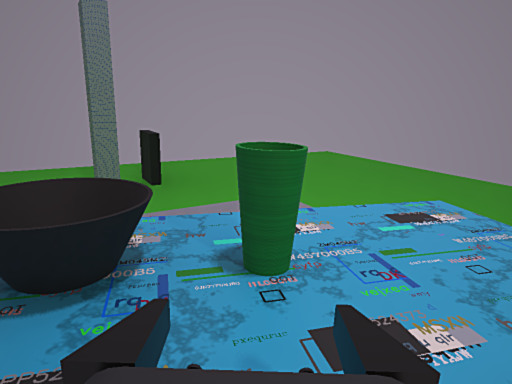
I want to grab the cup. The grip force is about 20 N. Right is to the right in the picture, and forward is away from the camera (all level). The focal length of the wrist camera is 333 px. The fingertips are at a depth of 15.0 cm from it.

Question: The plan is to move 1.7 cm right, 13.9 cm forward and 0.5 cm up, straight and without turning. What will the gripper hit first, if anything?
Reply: Nothing
